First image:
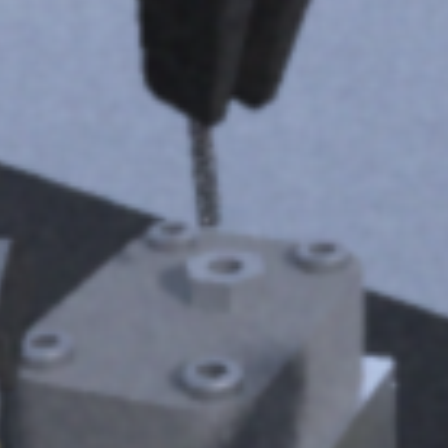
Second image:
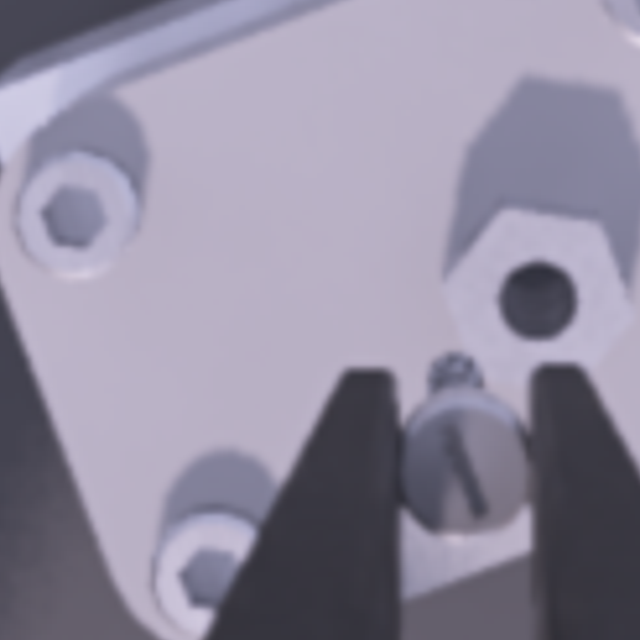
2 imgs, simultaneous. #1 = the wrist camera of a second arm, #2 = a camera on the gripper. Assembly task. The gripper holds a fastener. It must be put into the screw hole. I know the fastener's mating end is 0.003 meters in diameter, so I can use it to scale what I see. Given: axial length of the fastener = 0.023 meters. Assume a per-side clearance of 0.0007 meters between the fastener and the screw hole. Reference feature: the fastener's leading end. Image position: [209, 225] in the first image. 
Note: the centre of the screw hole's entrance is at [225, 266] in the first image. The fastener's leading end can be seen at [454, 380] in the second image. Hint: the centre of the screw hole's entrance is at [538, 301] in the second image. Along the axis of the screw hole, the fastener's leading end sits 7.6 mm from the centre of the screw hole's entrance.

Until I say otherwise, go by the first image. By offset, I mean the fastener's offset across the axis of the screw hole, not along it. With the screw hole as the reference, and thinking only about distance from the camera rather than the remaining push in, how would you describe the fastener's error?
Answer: Closer to the camera than the target

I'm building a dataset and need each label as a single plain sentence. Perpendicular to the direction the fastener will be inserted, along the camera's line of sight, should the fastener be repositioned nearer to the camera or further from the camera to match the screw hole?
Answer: It should be repositioned further from the camera.

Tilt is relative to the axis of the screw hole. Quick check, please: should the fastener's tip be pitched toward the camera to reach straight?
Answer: No

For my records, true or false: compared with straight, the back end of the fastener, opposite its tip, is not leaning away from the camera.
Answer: False
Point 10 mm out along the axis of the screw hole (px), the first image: [221, 190]
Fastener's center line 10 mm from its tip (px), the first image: [201, 143]
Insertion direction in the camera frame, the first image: [0.06, 0.93, 0.37]
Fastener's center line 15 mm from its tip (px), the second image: [460, 435]
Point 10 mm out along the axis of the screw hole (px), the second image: [545, 345]
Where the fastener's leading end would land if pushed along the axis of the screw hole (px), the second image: [455, 345]
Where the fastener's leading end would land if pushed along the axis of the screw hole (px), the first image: [212, 283]
